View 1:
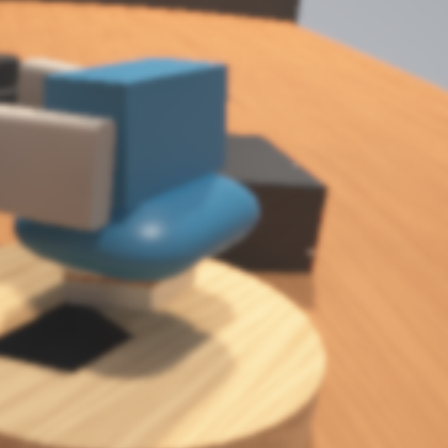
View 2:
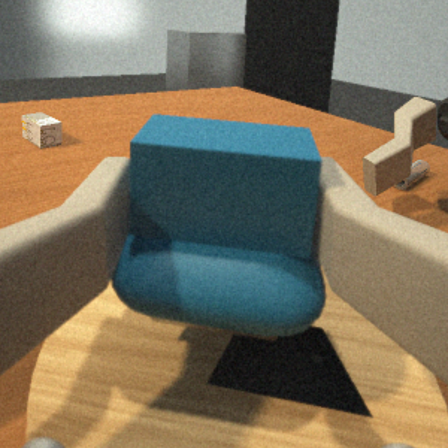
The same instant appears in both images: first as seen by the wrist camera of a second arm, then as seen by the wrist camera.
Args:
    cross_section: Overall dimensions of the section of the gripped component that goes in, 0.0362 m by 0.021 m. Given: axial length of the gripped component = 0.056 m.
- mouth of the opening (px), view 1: [64, 337]
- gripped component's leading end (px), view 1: [138, 289]
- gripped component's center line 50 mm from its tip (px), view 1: [142, 91]
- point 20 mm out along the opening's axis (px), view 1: [69, 261]
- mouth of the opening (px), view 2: [284, 355]
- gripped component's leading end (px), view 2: [216, 301]
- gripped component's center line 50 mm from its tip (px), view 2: [225, 153]
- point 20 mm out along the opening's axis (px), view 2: [290, 293]
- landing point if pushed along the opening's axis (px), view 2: [215, 324]
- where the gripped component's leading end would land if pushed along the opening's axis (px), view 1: [135, 317]
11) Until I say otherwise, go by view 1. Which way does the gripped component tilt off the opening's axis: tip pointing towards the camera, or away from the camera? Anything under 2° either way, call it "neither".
towards
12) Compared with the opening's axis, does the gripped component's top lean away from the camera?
yes
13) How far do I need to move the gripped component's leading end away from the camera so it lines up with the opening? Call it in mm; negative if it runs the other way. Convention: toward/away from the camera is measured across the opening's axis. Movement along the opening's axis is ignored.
-14.0
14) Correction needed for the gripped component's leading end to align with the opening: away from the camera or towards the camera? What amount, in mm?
towards, 14.0 mm
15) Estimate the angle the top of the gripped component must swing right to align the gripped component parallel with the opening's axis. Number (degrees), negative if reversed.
4
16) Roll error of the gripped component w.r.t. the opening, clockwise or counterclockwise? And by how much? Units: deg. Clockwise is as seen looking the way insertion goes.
counterclockwise, 2°
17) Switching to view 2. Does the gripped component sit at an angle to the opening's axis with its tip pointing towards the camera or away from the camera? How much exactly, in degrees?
away, 5°
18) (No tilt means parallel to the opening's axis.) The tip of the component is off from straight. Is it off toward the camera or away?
away
